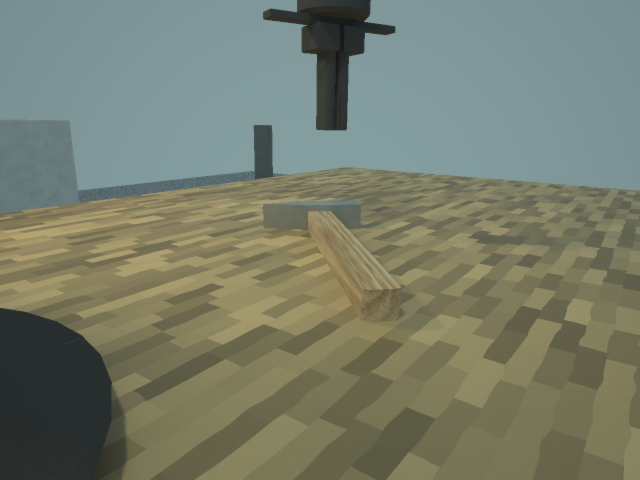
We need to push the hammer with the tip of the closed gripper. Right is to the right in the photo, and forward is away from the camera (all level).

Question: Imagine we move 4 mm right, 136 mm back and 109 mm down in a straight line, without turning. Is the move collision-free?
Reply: No
